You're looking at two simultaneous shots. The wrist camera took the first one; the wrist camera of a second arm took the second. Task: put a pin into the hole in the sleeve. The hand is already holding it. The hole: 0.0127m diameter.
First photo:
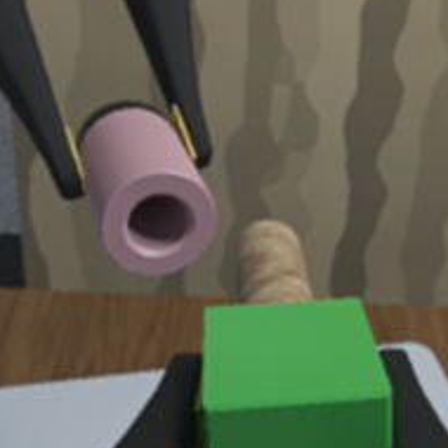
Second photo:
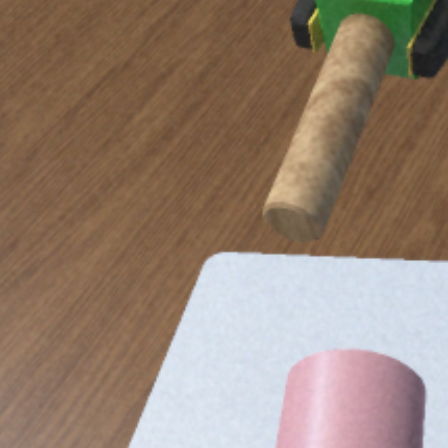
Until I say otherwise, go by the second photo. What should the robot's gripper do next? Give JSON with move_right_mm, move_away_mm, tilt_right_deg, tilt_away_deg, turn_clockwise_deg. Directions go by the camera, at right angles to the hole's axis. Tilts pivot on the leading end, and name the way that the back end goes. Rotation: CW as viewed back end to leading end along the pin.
{"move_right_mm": 15.4, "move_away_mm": 4.5, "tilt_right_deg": -11, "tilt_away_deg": 12, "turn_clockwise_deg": 0}
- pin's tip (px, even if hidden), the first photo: [267, 250]
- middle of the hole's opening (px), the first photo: [159, 225]
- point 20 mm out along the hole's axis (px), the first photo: [179, 272]
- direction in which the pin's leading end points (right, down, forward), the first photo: [-0.14, -0.30, 0.94]
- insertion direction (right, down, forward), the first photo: [-0.36, -0.43, 0.83]
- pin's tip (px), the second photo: [291, 225]
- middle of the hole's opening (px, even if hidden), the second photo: [356, 387]
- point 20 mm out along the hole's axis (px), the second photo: [366, 295]
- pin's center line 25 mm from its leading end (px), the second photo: [334, 118]
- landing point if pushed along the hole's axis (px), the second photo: [267, 359]
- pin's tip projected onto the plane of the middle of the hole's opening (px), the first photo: [226, 182]

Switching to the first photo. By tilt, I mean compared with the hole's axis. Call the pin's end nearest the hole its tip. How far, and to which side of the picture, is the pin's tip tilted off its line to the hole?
8.9° to the right

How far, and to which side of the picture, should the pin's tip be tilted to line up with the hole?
8.9° to the left
